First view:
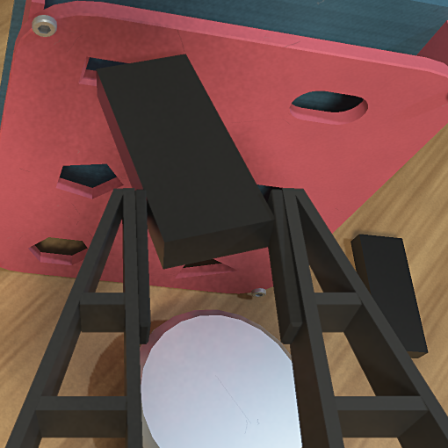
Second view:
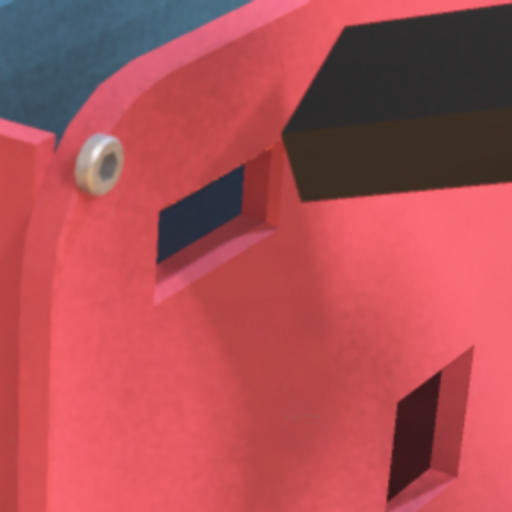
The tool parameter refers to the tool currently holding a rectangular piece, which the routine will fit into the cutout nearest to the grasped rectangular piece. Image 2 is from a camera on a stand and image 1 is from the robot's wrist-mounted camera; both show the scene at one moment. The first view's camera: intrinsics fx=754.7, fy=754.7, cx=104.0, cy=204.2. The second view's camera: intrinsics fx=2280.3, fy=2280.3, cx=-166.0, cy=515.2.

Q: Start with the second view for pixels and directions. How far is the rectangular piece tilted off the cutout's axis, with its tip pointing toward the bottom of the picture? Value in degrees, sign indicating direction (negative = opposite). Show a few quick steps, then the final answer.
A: Tip at (323, 112)
10 mm back along its center line: (425, 100)
If it were straight, that would be at (417, 136)
The difference has a component of 36.9 px toward the top of the picture
At about 11.09 px/mm, that's 36.9 / 11.09 = 3.3 mm
Its tail end leans asin(3.3 / 10) = 19° that way, so its tip points toward the bottom of the picture
=> 19
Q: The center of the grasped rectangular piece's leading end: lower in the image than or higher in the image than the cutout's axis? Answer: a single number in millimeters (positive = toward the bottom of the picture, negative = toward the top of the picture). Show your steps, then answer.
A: Tip at (323, 112), cutout at (221, 220)
Gap along the axis ≈ 10.9 mm
Pushed straight in, it lands at (225, 88)
Its miss has a component of 128.6 px toward the top of the picture
Scale that way ≈ 10.23 px/mm
Offset = 128.6 / 10.23 = 12.6 mm
=> -12.6
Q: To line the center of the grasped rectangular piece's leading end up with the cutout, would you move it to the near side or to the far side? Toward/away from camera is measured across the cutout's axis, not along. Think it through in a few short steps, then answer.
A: The second view: tip at (323, 112), cutout at (221, 220)
The first view: tip at (141, 75), cutout at (128, 77)
Let g be the gap along the axis, d the offset away from the second view's camera, and s the offset downward in the second view
s ≈ -12.6 mm
In the second view it looks 6.1 mm out along the axis: 0.88 g + 0.48 d + 0.01 s = 6.1
In the first view it looks 2.8 mm across the axis (right is positive): 0.77 d - 0.64 s = 2.8
Solving: g = 10.8 mm, d = -6.8 mm
=> Far side
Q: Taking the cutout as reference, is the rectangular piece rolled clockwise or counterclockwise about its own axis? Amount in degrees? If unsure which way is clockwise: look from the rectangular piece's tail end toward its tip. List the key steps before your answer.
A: Across its tip, its midline runs from (313, 78) to (332, 146)
Matched to the cutout, that would run from (316, 74) to (330, 150)
So it's rolled about 13° counterclockwise
=> Counterclockwise, 13°
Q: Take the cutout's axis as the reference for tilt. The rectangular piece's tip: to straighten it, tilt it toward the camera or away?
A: Away, by 3°.
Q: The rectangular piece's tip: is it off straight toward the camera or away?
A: Toward, by 3°.
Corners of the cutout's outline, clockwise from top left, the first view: (89, 59), (174, 73), (165, 94), (82, 81)
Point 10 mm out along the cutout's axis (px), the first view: (128, 110)
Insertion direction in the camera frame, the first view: [0.01, -0.87, 0.50]
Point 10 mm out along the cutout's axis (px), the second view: (307, 245)
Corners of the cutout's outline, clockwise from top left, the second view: (163, 216), (279, 149), (274, 223), (160, 293)
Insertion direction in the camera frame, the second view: [-0.75, -0.32, 0.57]
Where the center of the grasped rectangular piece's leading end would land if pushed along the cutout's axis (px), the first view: (140, 37)
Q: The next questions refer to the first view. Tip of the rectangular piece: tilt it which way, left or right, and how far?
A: 15° to the right
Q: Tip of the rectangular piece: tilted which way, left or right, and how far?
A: 15° to the left
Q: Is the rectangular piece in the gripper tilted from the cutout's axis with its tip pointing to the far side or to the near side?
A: Far side
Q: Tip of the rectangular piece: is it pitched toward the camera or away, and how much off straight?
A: Away, 13°
